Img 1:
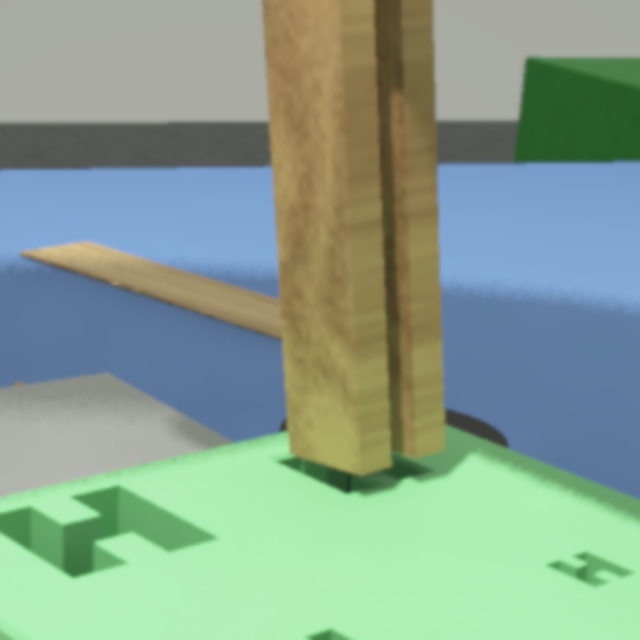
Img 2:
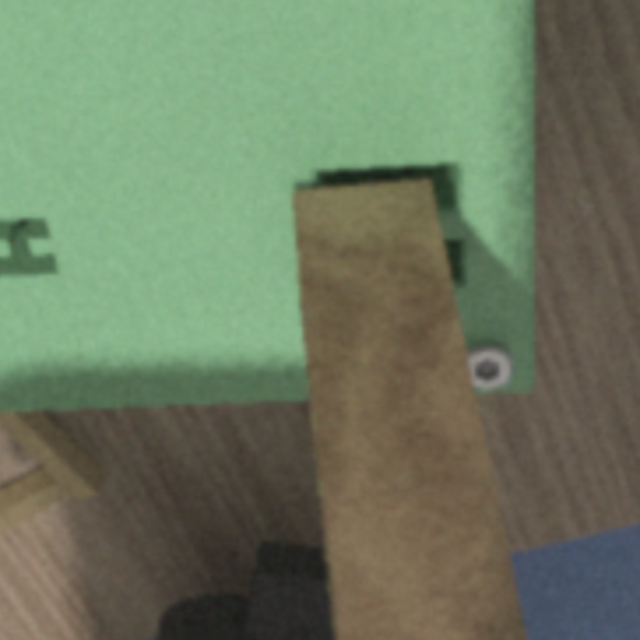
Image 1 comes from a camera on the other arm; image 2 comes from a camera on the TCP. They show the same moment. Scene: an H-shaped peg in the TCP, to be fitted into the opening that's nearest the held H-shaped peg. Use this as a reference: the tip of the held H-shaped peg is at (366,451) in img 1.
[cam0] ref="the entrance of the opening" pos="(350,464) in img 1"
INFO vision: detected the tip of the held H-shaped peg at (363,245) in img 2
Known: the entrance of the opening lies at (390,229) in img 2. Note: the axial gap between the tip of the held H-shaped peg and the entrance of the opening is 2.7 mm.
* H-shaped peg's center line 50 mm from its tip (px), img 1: (349,58)
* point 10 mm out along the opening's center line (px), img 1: (355,393)
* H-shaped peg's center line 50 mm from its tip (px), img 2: (411,554)
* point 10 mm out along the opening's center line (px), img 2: (388,286)
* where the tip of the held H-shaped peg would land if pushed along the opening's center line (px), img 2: (364,231)
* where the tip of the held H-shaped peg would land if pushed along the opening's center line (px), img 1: (365,470)
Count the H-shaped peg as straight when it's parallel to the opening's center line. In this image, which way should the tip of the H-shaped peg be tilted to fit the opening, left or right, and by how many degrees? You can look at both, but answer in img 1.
Left, 7 degrees
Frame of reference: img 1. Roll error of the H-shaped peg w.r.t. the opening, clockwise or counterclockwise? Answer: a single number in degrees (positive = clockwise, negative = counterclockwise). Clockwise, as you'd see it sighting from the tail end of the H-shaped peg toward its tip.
2
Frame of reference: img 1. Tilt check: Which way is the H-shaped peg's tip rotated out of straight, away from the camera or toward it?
The tip is rotated 3° toward the camera.
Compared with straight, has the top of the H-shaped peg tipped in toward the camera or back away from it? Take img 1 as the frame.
It has tipped 3 degrees back away from the camera.
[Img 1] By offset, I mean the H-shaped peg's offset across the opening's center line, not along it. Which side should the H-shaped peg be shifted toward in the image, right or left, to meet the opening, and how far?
Left, 2 mm
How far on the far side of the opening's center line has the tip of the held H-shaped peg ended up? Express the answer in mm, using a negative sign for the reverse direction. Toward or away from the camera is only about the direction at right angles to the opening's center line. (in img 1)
-2
